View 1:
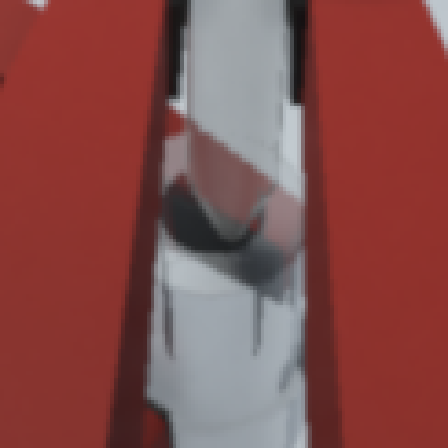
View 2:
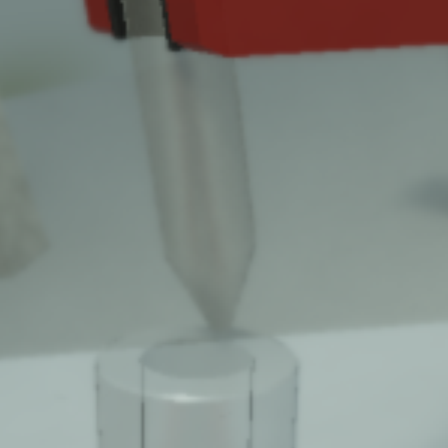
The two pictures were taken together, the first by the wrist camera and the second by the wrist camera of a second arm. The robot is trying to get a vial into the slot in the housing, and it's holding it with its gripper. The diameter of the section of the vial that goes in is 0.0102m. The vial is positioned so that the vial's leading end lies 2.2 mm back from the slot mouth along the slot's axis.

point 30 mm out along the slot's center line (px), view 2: (199, 67)
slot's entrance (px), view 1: (212, 208)
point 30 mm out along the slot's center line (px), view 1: (212, 37)
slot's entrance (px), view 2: (197, 357)

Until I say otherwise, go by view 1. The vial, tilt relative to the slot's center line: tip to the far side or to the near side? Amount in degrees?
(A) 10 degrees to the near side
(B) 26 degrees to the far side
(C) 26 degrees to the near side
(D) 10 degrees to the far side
A

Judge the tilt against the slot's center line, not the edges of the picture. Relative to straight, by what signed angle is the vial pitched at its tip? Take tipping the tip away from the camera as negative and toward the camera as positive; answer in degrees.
+10°
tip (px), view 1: (231, 231)
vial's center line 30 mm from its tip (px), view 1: (237, 22)

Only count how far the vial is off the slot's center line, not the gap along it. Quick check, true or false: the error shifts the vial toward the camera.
True

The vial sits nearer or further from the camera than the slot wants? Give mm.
Nearer, 4.5 mm.
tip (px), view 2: (221, 326)
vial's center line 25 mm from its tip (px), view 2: (189, 98)
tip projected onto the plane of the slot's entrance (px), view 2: (220, 344)
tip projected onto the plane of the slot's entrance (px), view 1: (230, 242)

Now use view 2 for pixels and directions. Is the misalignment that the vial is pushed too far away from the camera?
Yes

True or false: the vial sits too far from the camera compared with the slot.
True

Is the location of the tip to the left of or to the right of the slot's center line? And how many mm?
right, 2.6 mm

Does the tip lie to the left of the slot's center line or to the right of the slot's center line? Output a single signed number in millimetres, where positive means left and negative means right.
-2.6
